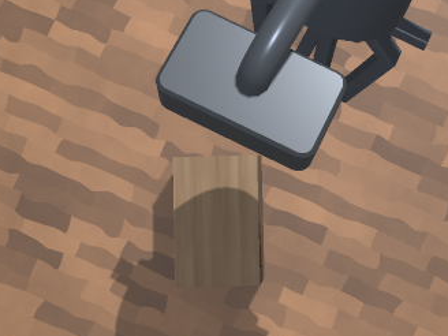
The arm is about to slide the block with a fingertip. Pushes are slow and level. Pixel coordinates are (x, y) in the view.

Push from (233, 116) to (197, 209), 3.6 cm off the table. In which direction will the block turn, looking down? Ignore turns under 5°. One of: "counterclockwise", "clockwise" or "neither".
counterclockwise
